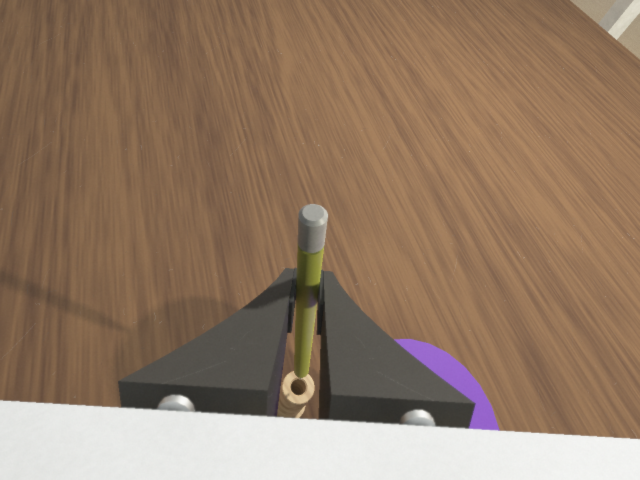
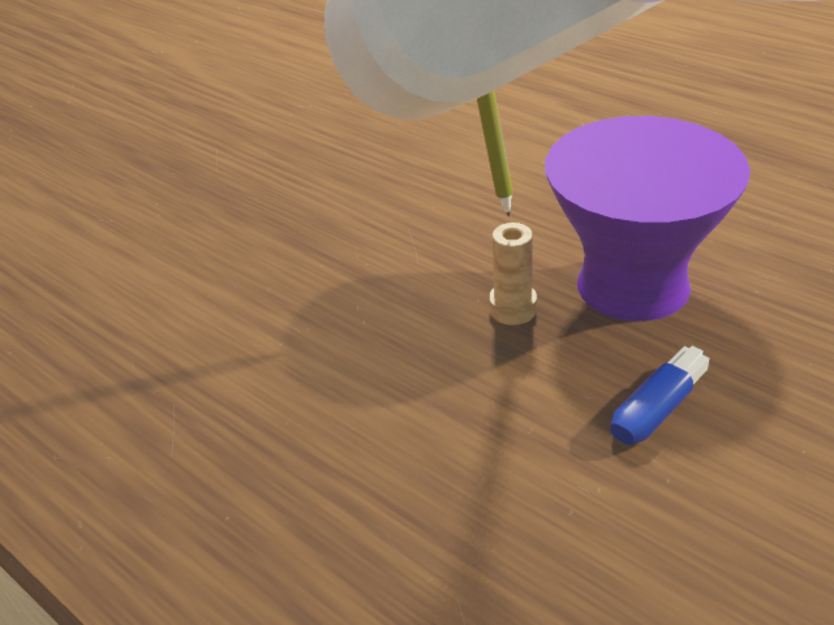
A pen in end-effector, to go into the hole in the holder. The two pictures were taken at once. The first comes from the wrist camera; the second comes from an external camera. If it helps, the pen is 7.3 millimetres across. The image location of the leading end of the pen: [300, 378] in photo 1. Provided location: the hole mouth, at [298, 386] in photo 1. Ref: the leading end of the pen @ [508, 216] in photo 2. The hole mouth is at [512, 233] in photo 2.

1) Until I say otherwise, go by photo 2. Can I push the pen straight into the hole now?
Not yet. Tilt the pen's rear end 8° to the right and 5° away from the viewer, pivoting on its leading end. Shift the pen 1.6 mm to the right and 1.2 mm toward the viewer. Then push it straight in.

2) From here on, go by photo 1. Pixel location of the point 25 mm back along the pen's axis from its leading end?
[301, 361]

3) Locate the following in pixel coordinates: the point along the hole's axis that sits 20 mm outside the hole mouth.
[305, 375]

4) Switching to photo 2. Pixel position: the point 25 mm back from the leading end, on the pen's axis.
[499, 169]

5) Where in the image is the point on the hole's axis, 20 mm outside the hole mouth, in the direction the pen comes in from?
[512, 195]

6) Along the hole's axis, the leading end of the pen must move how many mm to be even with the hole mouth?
8.5 mm

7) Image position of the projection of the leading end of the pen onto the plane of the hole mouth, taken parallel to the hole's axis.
[508, 232]

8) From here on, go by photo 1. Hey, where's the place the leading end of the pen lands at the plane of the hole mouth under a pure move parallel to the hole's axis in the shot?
[297, 383]

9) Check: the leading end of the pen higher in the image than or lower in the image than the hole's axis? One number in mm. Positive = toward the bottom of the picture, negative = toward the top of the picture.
-1.9

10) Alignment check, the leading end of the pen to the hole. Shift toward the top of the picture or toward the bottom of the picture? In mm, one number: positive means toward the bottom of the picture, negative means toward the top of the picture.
1.9
